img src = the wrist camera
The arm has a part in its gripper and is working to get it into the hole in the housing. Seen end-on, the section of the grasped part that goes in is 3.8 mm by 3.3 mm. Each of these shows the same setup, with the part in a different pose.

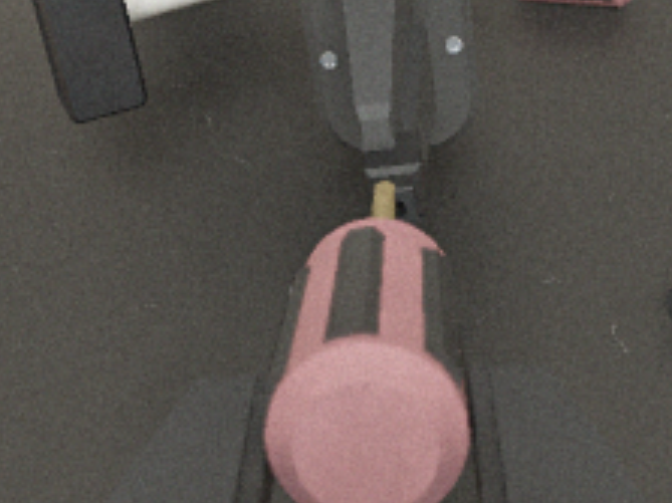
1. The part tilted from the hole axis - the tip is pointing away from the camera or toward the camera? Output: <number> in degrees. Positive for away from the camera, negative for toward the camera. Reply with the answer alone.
10
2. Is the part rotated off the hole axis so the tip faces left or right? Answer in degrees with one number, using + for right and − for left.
1
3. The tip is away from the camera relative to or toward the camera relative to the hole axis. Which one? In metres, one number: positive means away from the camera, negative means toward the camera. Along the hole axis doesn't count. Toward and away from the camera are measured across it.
-0.0048
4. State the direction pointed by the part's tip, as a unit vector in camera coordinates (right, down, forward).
[0.01, -0.24, 0.97]

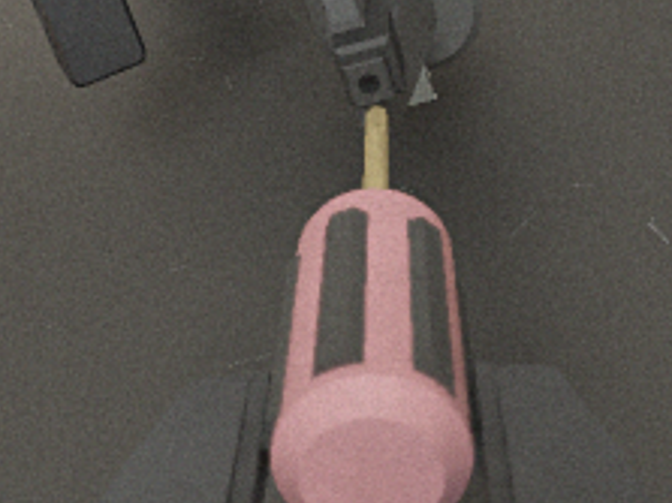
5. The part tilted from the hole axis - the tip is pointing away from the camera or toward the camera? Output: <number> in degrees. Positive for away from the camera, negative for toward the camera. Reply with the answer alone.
0
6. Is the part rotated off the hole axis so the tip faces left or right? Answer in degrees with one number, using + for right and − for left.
0
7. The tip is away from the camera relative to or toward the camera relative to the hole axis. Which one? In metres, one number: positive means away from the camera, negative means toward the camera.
0.0056
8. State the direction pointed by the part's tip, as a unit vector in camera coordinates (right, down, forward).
[-0.01, -0.40, 0.92]

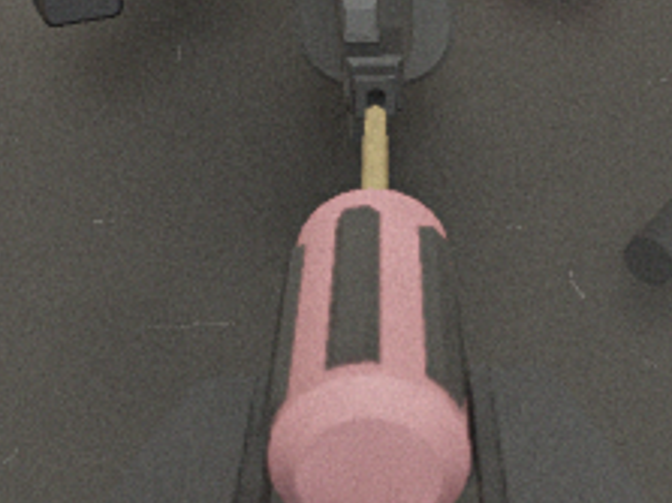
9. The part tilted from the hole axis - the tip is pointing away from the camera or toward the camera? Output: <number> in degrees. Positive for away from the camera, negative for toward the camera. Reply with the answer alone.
0
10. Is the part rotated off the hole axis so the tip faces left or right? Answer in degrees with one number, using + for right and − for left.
0
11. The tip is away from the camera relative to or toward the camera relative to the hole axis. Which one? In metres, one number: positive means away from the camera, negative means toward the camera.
0.0000
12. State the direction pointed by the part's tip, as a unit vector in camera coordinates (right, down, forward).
[-0.01, -0.40, 0.92]

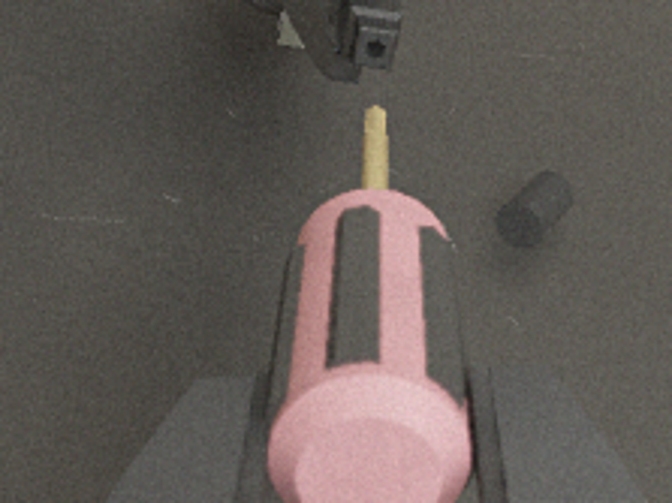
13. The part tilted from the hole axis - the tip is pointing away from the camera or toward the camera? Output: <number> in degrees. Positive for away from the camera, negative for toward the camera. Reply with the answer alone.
5
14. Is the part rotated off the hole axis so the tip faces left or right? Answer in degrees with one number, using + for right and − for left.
5
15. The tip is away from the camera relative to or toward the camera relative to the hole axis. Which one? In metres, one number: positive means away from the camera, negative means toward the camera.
0.0010
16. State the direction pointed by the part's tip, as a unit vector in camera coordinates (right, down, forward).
[-0.01, -0.40, 0.92]

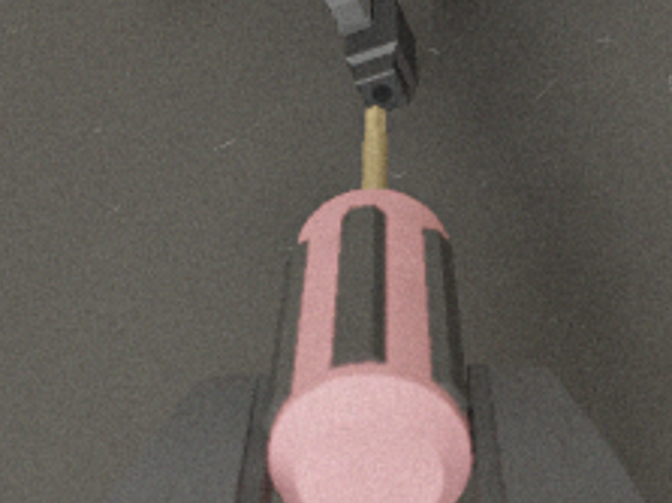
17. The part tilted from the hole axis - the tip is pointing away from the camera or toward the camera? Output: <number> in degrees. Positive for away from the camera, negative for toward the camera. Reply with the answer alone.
14
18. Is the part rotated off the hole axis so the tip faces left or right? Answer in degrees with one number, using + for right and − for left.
1
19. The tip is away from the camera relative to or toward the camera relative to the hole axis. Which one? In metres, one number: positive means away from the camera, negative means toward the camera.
-0.0030
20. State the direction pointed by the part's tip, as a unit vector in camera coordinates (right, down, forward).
[-0.01, -0.40, 0.92]

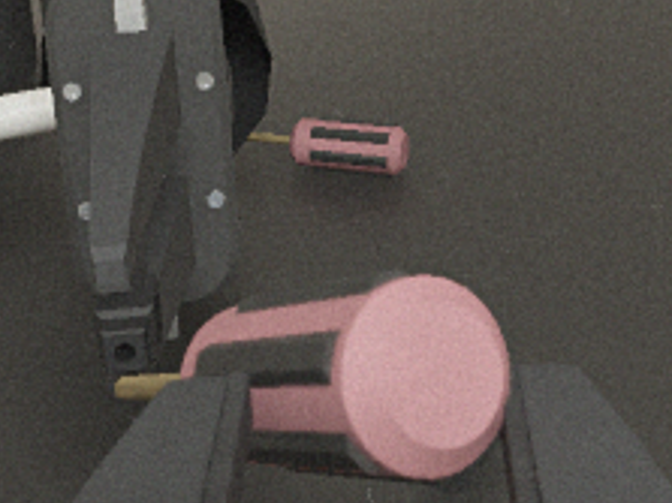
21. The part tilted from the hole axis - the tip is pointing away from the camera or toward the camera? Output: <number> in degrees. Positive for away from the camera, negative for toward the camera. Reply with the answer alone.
29
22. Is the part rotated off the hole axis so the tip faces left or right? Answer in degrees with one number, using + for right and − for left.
-19
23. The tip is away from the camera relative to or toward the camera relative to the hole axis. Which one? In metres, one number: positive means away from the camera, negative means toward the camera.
0.0018
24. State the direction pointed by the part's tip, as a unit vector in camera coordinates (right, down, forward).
[-0.52, 0.17, 0.84]

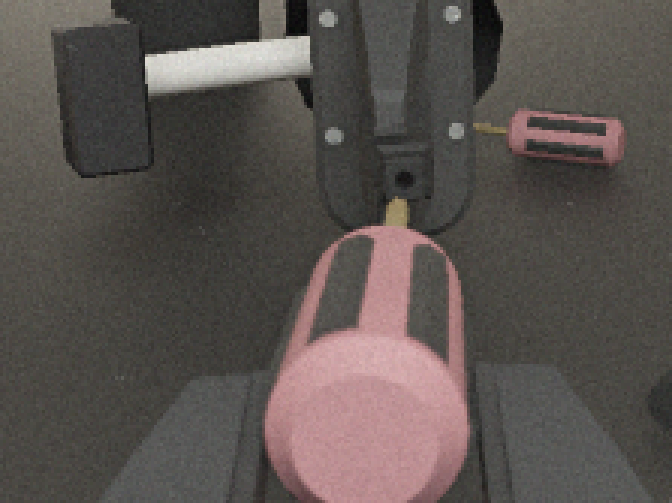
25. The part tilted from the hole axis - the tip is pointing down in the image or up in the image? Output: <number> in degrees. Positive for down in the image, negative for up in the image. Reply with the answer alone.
0
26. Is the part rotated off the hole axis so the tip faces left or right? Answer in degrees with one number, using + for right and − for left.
2
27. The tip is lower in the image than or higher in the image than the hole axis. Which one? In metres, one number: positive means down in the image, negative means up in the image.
0.0023
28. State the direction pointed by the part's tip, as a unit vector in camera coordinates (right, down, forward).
[0.03, -0.20, 0.98]

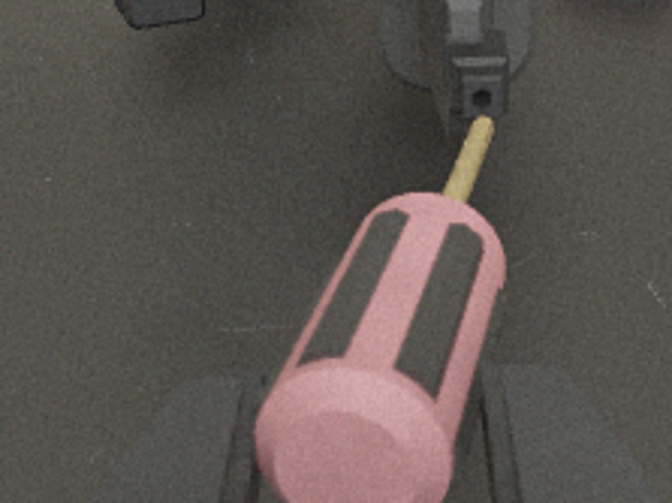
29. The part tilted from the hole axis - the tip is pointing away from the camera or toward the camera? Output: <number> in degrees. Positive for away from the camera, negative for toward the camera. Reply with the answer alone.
2
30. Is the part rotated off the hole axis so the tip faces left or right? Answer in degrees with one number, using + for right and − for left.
10
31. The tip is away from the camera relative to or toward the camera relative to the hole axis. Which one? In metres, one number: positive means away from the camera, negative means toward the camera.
0.0011
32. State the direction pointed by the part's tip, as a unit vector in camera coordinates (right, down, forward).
[0.20, -0.38, 0.90]
